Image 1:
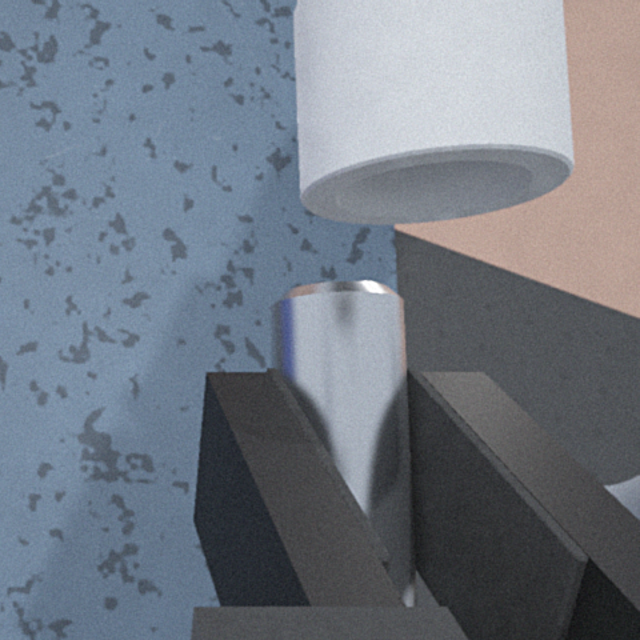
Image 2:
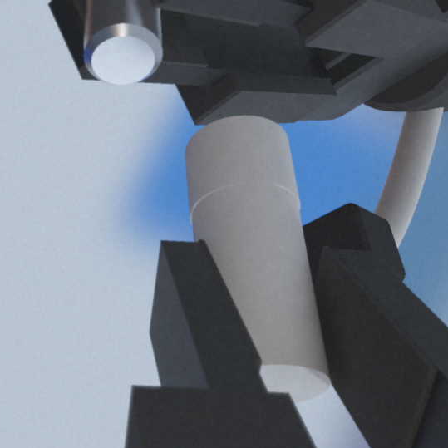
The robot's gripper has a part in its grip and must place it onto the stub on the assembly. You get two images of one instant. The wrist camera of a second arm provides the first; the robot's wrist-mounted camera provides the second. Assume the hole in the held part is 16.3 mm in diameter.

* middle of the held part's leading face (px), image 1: [431, 190]
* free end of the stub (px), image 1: [334, 292]
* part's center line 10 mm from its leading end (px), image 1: [425, 82]
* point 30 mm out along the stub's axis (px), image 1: [325, 57]
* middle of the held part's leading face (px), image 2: [235, 149]
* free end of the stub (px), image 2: [122, 61]
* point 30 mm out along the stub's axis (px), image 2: [124, 182]
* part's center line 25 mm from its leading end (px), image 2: [247, 243]
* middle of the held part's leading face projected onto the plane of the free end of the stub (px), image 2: [234, 145]
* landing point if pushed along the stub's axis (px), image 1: [432, 203]
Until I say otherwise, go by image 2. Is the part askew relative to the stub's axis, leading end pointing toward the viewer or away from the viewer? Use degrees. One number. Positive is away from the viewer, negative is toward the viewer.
-0.8
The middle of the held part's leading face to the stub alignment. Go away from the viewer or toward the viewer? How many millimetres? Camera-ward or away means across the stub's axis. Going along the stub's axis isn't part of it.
28.5 mm toward
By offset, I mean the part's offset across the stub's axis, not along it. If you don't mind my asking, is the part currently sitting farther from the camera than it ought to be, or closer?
farther
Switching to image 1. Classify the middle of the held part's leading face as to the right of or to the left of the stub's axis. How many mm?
9.8 mm right
